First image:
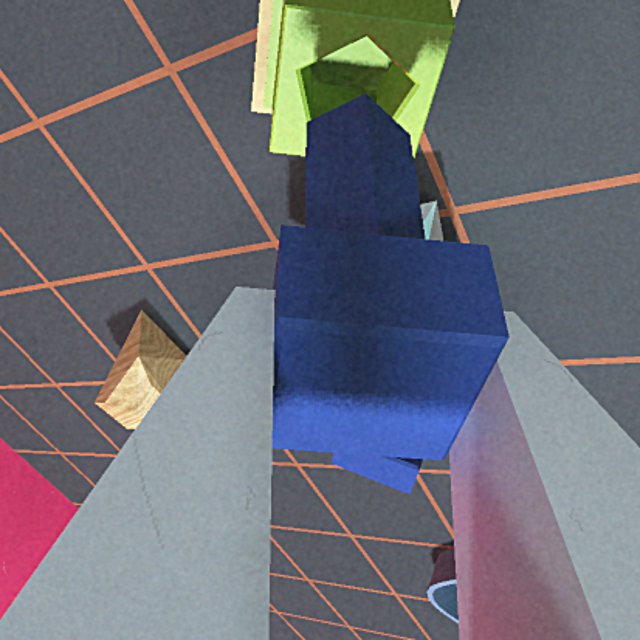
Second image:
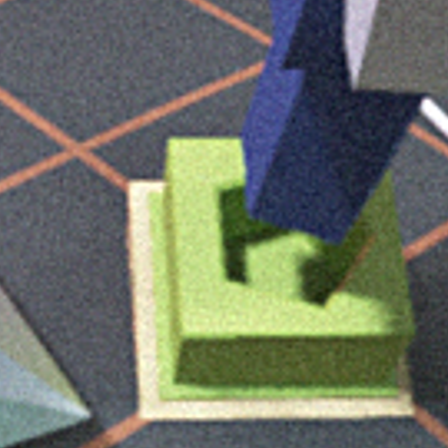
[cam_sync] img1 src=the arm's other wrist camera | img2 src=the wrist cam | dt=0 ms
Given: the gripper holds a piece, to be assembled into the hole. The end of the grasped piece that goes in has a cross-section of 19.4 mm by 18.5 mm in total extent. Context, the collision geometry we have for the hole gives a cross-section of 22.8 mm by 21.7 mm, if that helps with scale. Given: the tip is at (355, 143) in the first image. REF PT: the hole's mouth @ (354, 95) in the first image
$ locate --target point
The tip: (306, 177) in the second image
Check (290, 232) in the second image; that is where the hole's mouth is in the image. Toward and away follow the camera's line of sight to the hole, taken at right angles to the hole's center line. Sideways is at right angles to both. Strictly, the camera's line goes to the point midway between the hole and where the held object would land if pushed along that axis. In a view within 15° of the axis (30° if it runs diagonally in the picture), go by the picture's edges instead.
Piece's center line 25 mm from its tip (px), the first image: (361, 232)
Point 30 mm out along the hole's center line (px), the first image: (359, 199)
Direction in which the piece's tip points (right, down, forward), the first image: [0.01, -0.78, 0.62]
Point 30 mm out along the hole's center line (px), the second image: (331, 111)
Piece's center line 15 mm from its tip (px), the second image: (335, 113)
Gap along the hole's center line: 14.4 mm
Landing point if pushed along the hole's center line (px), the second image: (288, 230)
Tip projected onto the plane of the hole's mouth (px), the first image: (353, 96)
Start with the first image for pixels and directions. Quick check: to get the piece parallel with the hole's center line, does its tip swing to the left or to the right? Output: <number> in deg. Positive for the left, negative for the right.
-1
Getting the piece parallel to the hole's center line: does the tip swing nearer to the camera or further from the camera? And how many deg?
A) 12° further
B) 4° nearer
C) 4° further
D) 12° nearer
B
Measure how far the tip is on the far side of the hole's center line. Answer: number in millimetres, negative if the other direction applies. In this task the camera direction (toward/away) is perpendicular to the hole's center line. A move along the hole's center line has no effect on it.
+0.2
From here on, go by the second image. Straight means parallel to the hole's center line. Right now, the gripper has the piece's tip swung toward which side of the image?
Left
